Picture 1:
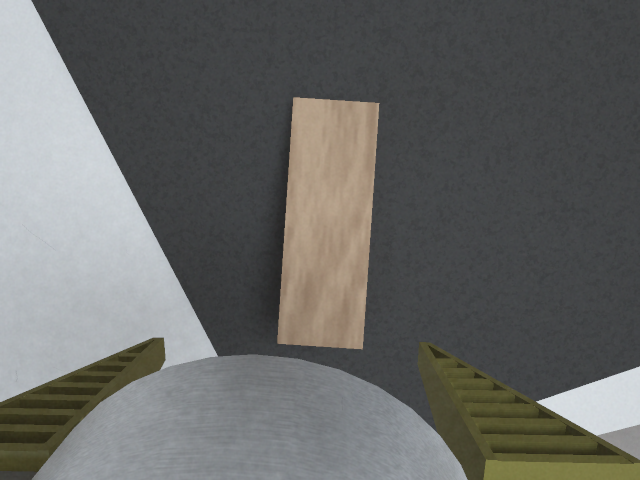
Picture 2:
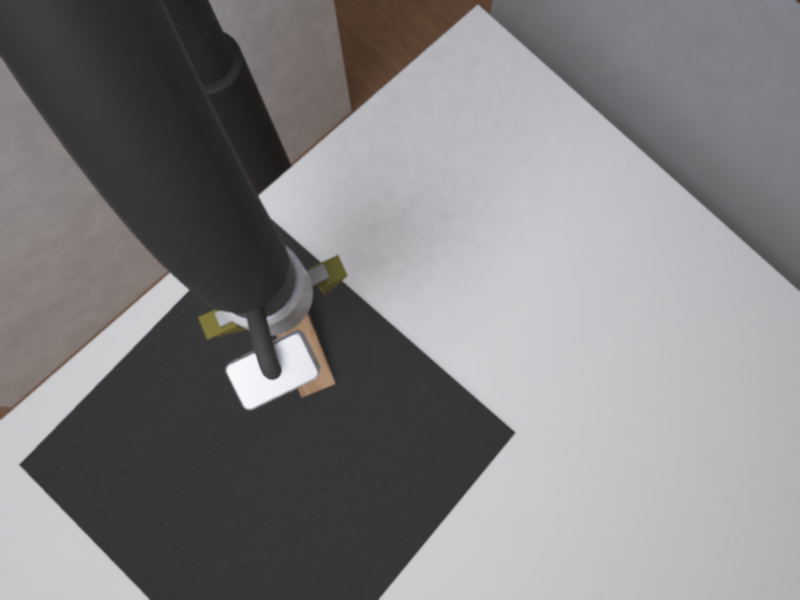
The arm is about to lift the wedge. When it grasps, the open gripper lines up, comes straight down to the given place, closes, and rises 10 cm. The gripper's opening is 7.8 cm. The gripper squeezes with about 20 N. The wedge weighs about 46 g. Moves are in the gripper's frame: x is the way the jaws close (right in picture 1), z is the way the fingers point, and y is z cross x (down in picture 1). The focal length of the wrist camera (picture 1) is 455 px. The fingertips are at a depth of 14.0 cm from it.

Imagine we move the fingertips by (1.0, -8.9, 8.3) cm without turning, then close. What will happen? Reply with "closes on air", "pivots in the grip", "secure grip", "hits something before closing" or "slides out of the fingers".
closes on air

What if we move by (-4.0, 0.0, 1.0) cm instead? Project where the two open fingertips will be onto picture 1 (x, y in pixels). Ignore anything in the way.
(55, 331) and (291, 335)

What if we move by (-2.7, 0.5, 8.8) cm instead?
(172, 271) and (328, 273)
